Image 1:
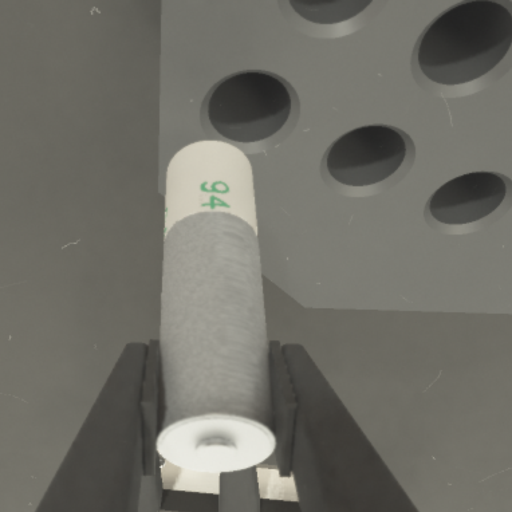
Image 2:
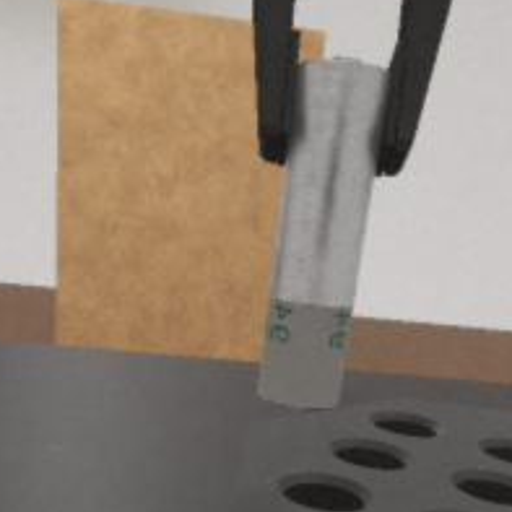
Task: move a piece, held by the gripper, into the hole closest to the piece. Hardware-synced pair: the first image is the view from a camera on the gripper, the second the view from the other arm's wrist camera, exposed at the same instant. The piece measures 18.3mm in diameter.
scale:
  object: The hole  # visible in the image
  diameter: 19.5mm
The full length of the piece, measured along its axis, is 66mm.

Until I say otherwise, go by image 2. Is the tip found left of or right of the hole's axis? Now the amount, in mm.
left, 9.8 mm
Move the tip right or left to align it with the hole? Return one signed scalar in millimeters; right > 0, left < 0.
+9.8
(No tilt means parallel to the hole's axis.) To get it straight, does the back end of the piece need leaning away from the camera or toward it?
Toward the camera
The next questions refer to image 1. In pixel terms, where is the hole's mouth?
(249, 114)
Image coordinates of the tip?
(209, 175)
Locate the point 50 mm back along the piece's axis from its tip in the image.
(213, 365)
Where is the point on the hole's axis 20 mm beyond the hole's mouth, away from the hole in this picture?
(254, 172)
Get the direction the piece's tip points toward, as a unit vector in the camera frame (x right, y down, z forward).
[0.01, -0.78, 0.63]
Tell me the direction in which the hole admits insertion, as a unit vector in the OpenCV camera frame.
[0.01, -0.81, 0.58]
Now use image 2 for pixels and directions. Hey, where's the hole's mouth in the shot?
(325, 491)
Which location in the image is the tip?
(297, 399)
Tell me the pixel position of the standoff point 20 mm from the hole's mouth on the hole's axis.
(339, 410)
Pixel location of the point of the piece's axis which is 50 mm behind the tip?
(332, 153)
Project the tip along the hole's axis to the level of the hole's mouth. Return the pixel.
(284, 486)
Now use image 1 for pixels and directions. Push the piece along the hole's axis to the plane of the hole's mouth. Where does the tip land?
(207, 113)
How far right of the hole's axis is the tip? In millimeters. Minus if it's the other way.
-9.8
